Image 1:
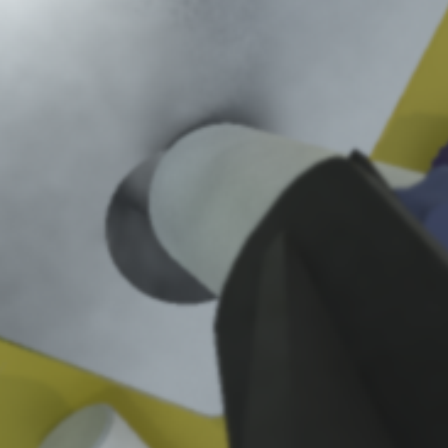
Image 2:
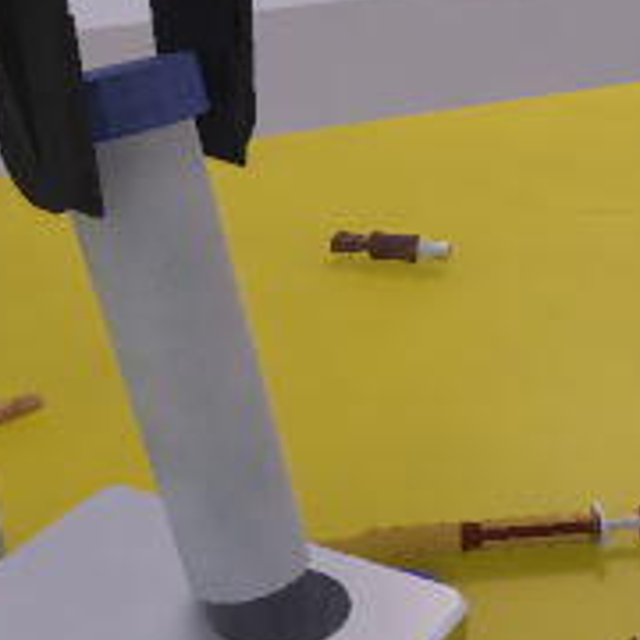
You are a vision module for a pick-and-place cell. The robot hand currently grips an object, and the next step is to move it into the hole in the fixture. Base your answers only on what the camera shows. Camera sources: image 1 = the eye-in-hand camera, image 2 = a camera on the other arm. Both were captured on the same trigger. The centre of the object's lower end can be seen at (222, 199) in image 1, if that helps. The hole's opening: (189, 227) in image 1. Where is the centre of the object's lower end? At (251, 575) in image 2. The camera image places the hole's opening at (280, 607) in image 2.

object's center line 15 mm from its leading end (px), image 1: (246, 212)
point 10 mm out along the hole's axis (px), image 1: (194, 248)
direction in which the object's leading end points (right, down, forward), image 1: [-0.16, -0.11, 0.98]
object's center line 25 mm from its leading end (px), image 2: (220, 470)
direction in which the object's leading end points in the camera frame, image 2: [0.19, 0.87, 0.46]
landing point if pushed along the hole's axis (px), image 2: (253, 591)
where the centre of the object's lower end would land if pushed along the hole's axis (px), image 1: (219, 191)

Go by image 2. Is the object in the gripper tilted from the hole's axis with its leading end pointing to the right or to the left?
right

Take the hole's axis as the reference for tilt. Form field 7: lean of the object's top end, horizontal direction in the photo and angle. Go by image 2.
Left, 9°

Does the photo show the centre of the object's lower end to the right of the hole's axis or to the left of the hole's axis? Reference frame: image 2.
left

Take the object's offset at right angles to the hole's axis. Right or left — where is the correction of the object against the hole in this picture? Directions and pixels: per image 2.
Right

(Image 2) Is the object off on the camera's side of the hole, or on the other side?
the other side

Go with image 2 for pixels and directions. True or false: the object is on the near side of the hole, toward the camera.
False

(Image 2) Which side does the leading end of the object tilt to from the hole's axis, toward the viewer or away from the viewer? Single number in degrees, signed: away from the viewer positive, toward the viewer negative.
-11

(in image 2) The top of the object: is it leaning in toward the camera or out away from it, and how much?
Out away from the camera, 11 degrees

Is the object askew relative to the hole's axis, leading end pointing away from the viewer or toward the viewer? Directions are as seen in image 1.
away
